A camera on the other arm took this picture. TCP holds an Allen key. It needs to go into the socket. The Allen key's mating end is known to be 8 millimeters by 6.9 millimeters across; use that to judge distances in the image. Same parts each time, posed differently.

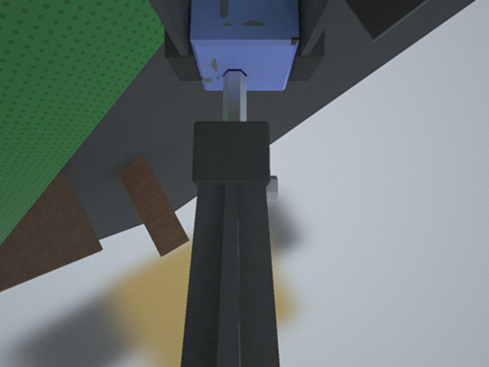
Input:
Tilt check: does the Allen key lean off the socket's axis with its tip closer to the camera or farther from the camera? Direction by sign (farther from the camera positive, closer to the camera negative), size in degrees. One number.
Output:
0
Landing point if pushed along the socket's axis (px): [234, 75]
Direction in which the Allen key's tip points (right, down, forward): [0.00, -0.99, 0.17]

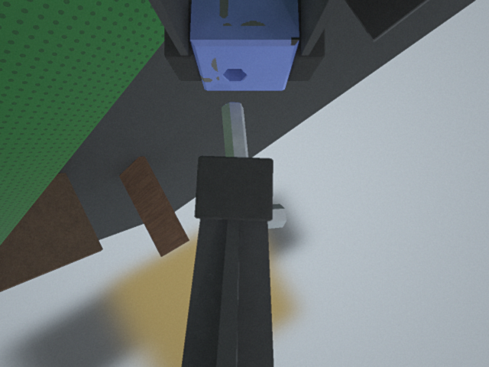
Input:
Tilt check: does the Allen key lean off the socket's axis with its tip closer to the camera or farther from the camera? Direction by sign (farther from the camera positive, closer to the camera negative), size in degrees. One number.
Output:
1
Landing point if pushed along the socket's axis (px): [232, 79]
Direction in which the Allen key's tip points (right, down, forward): [-0.09, -0.98, 0.18]

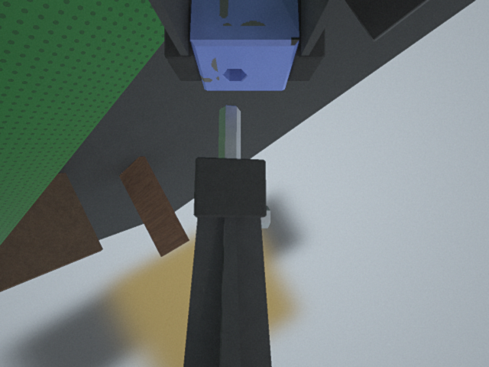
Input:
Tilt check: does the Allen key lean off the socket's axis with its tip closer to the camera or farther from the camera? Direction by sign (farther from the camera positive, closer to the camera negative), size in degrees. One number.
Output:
0
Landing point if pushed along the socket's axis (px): [230, 86]
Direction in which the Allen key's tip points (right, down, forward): [0.00, -0.99, 0.17]

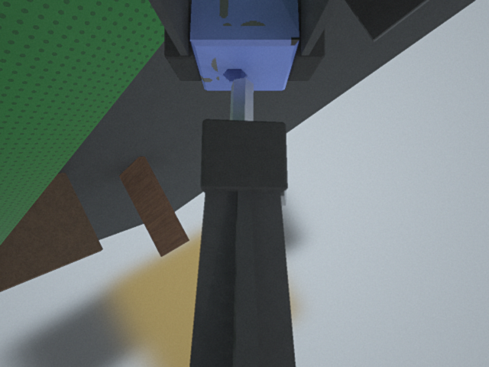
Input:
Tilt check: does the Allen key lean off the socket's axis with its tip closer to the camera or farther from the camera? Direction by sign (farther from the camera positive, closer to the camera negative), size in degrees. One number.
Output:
7
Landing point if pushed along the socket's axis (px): [242, 75]
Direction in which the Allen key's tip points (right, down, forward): [0.02, -0.96, 0.29]

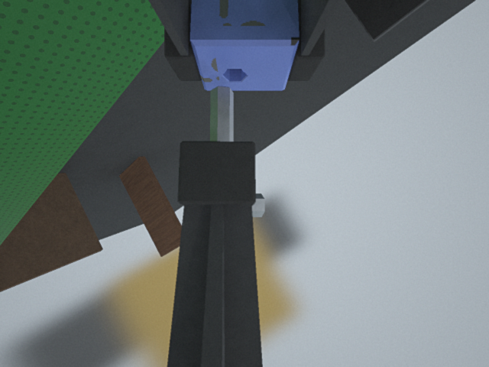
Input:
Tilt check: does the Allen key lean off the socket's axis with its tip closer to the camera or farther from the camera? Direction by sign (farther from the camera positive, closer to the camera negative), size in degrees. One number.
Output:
-4
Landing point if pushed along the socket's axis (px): [222, 75]
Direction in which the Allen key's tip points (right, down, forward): [0.00, -0.99, 0.11]

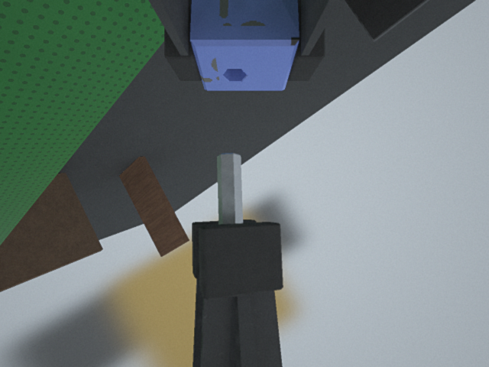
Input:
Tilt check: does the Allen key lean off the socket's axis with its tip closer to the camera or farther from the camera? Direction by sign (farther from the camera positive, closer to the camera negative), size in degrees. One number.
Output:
-4
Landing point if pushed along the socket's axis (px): [229, 75]
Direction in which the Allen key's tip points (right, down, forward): [-0.03, -1.00, 0.09]

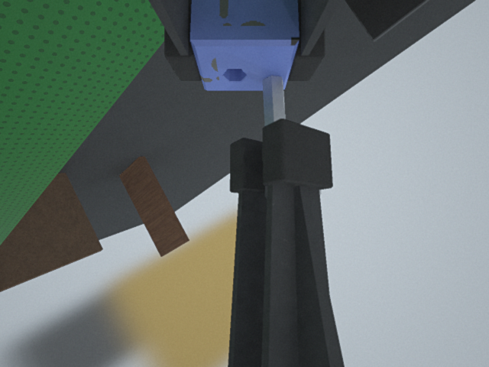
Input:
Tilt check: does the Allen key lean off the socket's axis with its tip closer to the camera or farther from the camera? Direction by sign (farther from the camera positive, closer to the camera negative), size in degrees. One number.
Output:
-2
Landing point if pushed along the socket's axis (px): [272, 79]
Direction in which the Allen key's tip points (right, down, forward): [-0.04, -0.99, 0.14]

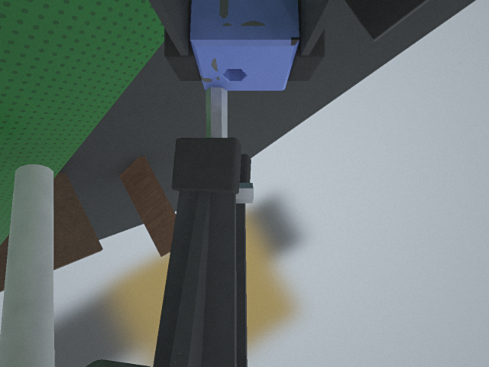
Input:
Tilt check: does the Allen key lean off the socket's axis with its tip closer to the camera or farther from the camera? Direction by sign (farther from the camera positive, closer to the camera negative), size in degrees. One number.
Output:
-11
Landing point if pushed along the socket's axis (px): [216, 87]
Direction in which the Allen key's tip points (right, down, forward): [0.00, -1.00, -0.03]
